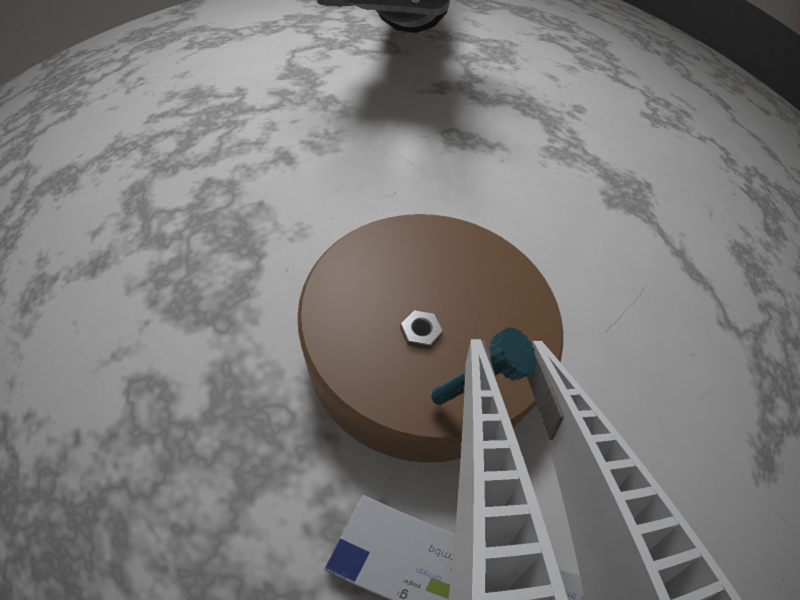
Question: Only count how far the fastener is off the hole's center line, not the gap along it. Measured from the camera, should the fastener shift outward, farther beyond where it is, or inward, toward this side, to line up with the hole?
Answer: Outward

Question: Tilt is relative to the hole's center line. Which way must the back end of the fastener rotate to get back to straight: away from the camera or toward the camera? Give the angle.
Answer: Toward the camera, 9.1°

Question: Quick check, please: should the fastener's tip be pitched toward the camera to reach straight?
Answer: No

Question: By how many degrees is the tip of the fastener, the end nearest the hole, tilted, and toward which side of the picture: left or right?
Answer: 26.2° to the left

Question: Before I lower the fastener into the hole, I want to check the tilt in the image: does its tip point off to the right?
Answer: No

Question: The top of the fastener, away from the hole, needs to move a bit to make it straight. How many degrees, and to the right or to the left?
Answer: 26.2° to the left

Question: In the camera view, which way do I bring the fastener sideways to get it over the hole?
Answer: To the left
